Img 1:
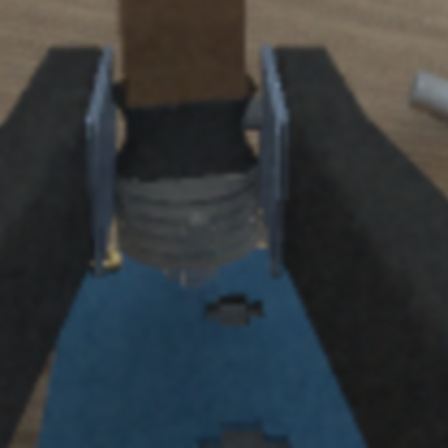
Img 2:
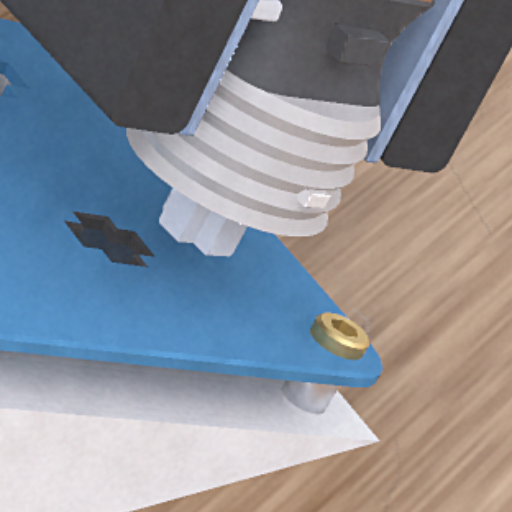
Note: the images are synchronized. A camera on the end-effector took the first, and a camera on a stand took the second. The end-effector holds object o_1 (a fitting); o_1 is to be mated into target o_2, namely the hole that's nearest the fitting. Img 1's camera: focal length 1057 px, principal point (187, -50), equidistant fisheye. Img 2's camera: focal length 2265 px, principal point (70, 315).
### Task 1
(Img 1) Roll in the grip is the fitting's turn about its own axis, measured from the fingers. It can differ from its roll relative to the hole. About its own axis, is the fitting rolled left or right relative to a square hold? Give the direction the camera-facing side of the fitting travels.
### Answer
right
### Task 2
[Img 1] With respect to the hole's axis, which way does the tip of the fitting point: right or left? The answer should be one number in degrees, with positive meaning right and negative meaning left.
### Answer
0
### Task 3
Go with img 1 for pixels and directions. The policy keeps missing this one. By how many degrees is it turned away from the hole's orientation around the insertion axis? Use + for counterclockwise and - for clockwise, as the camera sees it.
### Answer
8°
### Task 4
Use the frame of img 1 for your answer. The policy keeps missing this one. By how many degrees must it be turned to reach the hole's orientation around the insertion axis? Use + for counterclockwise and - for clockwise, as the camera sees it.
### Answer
-8°
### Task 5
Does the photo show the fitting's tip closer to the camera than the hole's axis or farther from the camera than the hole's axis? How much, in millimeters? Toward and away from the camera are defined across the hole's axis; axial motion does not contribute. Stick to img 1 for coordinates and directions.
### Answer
farther, 4 mm
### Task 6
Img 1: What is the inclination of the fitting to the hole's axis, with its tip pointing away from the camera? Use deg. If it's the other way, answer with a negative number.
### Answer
0
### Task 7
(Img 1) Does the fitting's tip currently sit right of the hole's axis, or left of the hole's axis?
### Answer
left
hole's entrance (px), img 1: (233, 309)
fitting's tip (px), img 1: (190, 275)
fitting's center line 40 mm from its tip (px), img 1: (180, 26)
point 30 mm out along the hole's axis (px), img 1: (231, 128)
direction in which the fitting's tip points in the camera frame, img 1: [0.04, 0.97, 0.23]
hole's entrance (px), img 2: (109, 238)
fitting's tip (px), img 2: (195, 234)
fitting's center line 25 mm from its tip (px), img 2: (311, 16)
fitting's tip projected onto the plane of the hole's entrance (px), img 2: (177, 267)
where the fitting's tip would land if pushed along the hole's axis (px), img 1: (191, 298)
